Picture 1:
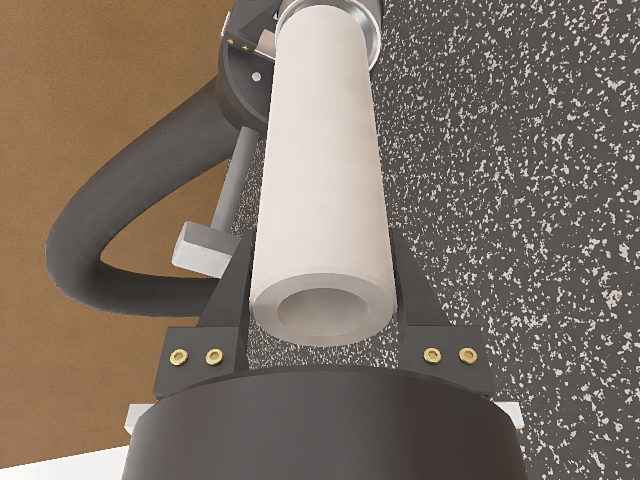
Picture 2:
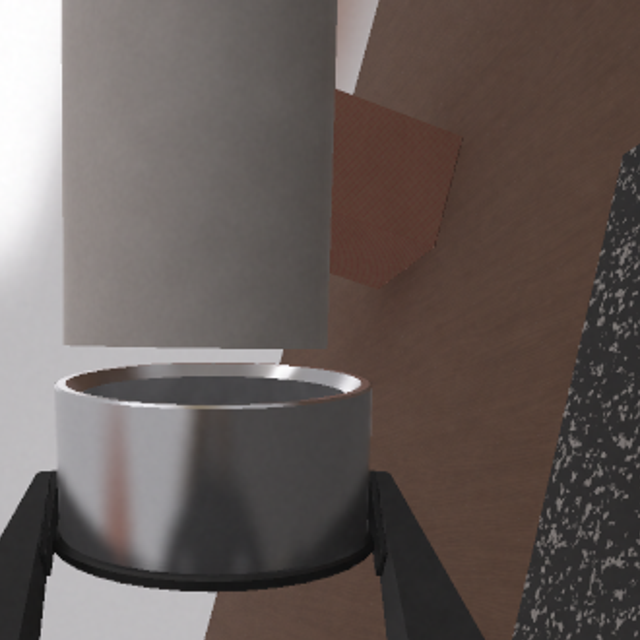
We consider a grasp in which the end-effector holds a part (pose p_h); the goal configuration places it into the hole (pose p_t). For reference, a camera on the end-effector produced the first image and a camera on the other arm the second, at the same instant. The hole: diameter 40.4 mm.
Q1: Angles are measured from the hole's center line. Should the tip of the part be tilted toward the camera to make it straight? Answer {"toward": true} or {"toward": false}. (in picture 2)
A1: {"toward": false}
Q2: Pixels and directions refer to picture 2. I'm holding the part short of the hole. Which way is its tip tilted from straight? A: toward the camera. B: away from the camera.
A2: A
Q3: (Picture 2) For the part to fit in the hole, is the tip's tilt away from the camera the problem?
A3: No
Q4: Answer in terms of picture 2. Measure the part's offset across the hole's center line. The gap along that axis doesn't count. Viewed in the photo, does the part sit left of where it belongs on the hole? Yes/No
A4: Yes
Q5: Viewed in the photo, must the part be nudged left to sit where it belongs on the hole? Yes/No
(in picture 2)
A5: No
